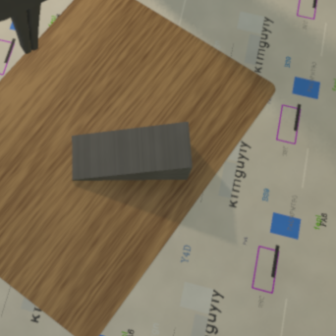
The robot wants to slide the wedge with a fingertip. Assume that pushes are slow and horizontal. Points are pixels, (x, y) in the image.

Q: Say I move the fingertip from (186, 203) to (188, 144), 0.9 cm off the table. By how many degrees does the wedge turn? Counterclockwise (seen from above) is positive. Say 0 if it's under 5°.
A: 34
